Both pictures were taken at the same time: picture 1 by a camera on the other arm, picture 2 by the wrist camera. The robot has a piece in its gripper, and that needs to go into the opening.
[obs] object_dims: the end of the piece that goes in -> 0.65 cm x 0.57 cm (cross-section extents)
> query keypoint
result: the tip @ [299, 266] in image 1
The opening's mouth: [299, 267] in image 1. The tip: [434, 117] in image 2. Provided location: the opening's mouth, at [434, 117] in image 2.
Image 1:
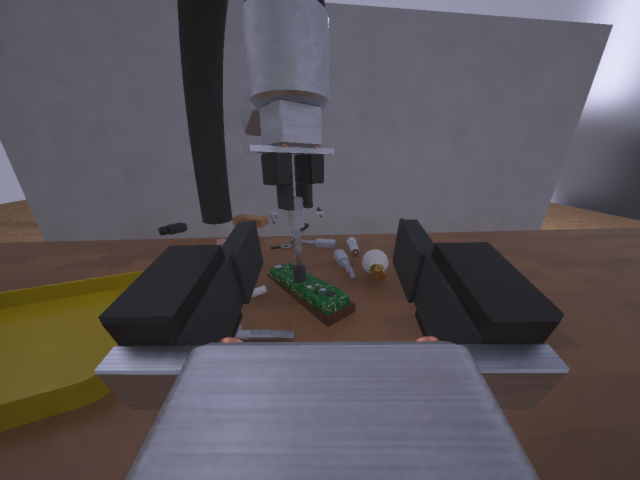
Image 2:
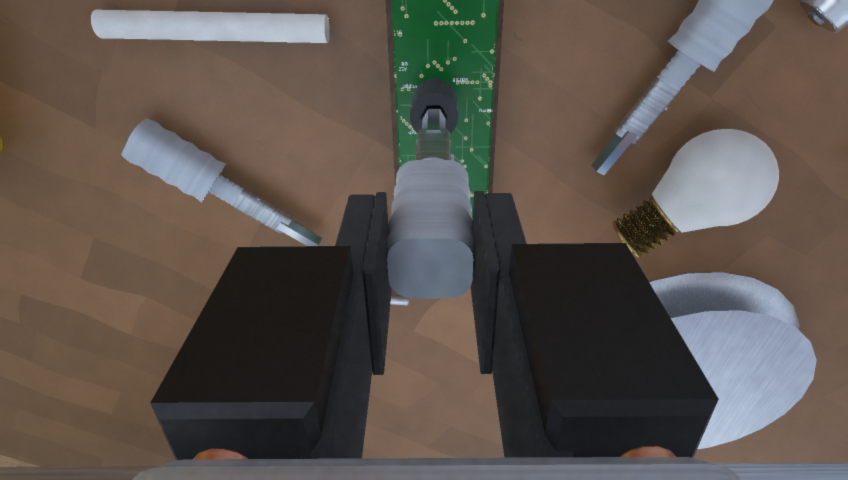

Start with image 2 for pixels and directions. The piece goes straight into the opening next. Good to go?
Yes. It's lined up and straight, so guide it straight in.
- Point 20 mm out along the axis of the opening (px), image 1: [297, 249]
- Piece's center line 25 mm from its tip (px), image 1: [297, 244]
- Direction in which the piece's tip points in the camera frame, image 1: [0.03, 0.95, 0.30]
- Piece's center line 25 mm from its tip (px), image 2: [433, 152]
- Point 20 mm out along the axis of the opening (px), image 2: [433, 143]
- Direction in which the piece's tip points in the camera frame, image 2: [0.03, -0.54, 0.84]
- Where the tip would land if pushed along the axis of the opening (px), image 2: [434, 117]
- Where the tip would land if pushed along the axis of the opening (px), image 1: [299, 267]
